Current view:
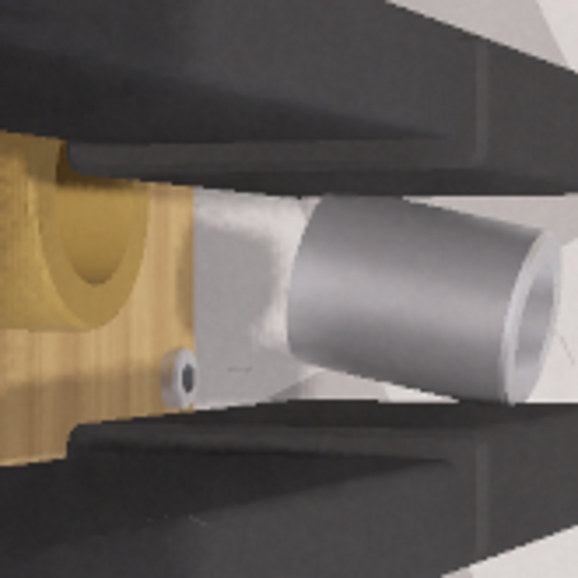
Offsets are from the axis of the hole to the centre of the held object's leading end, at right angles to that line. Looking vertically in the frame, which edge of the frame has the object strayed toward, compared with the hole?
The bottom edge
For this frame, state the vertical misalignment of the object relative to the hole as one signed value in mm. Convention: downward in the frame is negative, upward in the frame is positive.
-5.7 mm
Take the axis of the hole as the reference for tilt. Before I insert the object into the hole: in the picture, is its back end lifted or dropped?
Dropped
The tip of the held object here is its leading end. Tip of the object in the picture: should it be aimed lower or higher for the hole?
lower
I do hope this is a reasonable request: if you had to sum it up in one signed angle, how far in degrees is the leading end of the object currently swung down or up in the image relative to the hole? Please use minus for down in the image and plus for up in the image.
+12.2°
